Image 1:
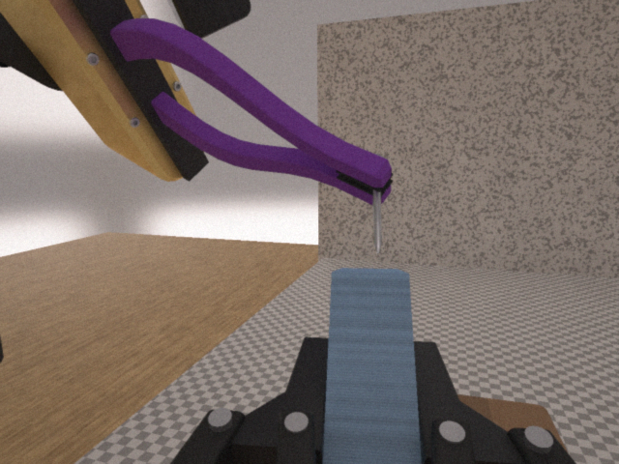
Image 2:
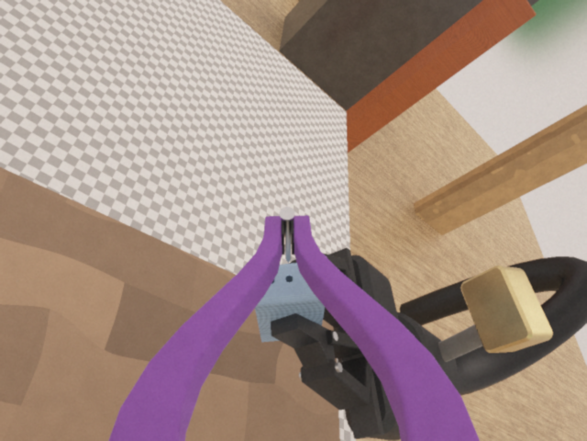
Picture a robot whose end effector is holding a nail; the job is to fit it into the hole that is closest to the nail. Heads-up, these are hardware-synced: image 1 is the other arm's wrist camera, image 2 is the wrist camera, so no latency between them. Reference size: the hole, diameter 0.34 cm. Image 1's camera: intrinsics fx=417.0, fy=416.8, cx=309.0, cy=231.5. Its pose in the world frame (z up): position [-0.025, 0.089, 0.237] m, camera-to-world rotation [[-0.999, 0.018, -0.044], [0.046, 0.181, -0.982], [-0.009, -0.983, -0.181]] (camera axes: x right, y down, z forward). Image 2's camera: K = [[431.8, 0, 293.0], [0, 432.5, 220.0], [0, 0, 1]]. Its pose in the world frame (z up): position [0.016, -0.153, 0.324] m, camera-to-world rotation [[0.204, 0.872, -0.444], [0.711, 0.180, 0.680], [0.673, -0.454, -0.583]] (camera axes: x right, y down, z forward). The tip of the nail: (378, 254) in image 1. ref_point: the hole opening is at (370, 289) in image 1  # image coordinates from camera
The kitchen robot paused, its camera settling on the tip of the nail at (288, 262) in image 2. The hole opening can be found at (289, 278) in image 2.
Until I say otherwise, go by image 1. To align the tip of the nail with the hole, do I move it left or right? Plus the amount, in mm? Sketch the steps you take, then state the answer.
Tip at (378, 254), hole at (370, 289)
Gap along the axis ≈ 11.2 mm
Pushed straight in, it lands at (378, 289)
Its miss has a component of 7.9 px right
Scale that way ≈ 3.66 px/mm
Offset = 7.9 / 3.66 = 2.2 mm
Answer: Left, 2.2 mm
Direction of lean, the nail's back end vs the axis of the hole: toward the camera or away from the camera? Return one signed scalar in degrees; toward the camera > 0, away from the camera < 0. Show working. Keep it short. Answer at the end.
Tip at (378, 254)
20 mm back along its center line: (376, 198)
If it were straight, that would be at (376, 198)
The difference has a component of 0.0 px toward the camera
At about 1.89 px/mm, that's 0.0 / 1.89 = 0.0 mm
Its back end leans asin(0.0 / 20) = 0° that way
Answer: 0
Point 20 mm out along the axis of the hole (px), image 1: (370, 228)
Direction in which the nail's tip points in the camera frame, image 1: [-0.07, 0.85, -0.53]
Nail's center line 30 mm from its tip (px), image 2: (287, 223)
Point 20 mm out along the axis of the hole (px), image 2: (288, 256)
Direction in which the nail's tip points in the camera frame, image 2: [0.00, 0.55, 0.84]
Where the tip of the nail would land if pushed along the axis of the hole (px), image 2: (288, 274)
